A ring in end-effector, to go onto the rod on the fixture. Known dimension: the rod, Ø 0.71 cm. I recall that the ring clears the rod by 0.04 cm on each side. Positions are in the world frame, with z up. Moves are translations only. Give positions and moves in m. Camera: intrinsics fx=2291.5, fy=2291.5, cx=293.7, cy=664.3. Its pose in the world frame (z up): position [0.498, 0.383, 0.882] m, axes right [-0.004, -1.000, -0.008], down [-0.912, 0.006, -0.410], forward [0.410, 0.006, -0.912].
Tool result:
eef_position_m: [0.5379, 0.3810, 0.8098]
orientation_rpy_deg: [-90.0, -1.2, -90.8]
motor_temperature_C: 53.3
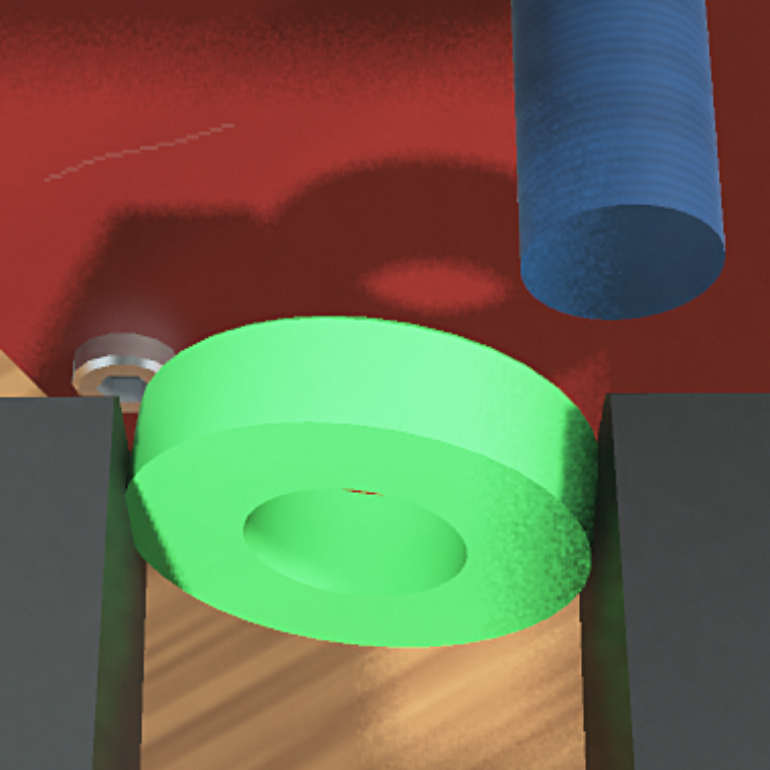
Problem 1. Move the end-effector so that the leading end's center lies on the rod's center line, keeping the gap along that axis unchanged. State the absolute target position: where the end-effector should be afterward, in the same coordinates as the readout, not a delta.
[0.5378, 0.3722, 0.8140]
